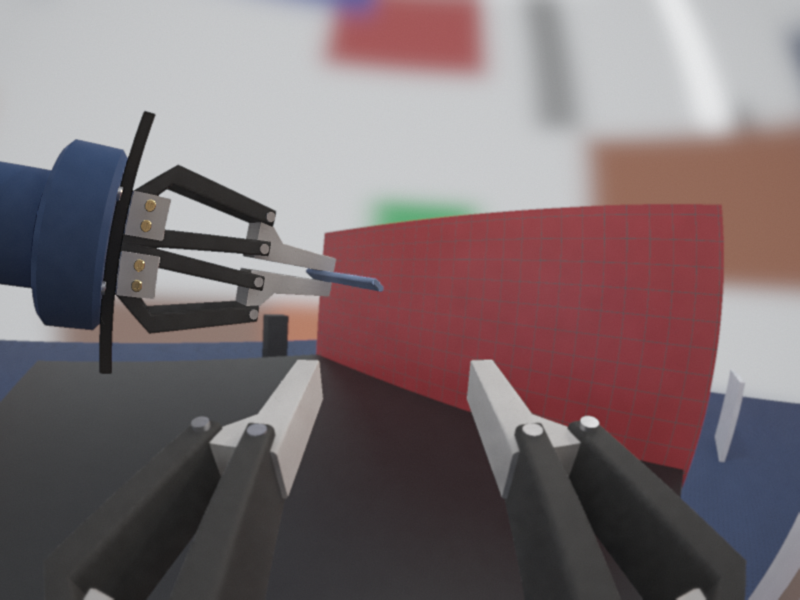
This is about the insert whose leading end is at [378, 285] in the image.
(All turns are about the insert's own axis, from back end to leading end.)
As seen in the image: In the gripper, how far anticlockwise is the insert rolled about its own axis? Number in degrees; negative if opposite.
-28
